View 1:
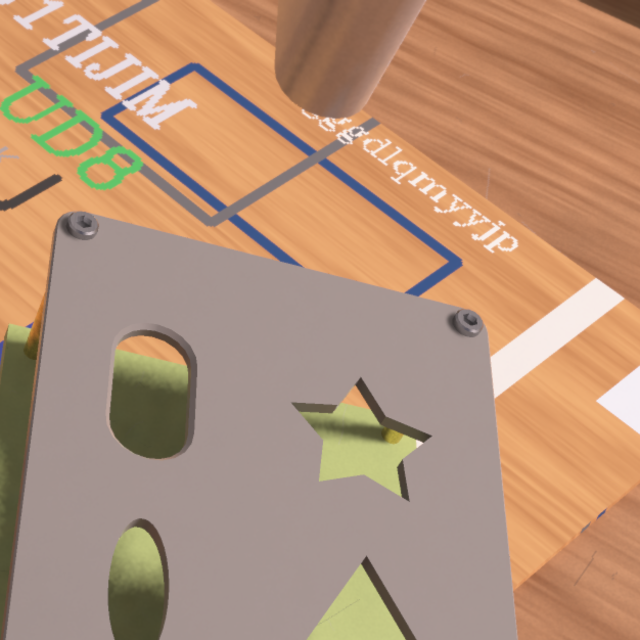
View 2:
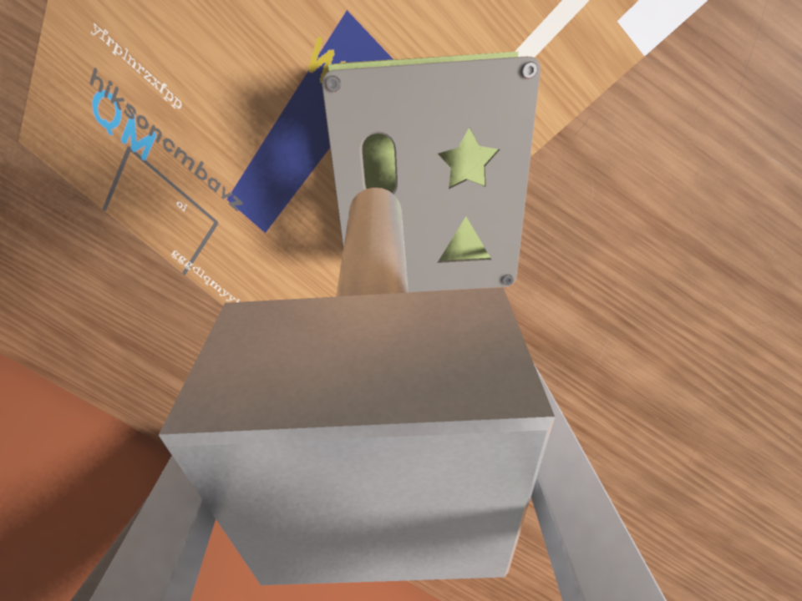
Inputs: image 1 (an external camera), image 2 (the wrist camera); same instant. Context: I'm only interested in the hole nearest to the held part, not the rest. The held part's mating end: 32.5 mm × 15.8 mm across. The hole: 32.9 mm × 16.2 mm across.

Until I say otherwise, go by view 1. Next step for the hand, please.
Swing the held part's back end 6° farther from the camera, pivoting on its leading end. Shift the held part 1.3 mm closer to the camera. Then slide it straight in.
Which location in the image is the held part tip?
(321, 44)
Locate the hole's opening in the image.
(152, 389)
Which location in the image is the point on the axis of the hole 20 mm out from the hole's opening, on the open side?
(182, 327)
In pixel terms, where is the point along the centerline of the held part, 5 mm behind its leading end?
(332, 22)
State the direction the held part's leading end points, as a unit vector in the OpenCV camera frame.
[-0.29, 0.51, 0.81]
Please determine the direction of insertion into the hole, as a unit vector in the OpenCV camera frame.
[-0.30, 0.60, 0.75]
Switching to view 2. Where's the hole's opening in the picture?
(379, 167)
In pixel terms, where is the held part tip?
(377, 235)
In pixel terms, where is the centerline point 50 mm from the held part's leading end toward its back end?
(375, 347)
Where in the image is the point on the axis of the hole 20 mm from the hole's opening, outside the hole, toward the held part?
(378, 178)
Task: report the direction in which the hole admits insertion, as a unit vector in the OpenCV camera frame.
[-0.01, -0.52, 0.86]
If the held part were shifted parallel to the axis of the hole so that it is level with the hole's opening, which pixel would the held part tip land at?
(380, 165)
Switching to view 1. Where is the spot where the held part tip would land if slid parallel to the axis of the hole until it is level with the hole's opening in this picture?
(156, 385)
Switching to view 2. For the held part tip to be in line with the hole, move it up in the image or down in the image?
Down
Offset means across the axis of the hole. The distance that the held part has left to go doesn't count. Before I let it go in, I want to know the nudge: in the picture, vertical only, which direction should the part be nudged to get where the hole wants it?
Down
